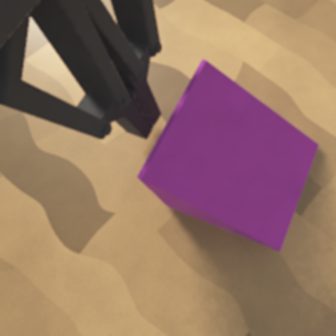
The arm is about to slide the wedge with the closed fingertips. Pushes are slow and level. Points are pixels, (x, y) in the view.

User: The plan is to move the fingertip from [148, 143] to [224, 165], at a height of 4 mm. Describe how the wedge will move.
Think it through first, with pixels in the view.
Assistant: In the view, it goes mostly right.
The center of mass is at [226, 158]. Projected to the push's height, it's at [228, 166].
The push's line passes through the center of mass.
Pushing right, through the center of mass, slides it with almost no turn.
Answer: It slides along with almost no turn.
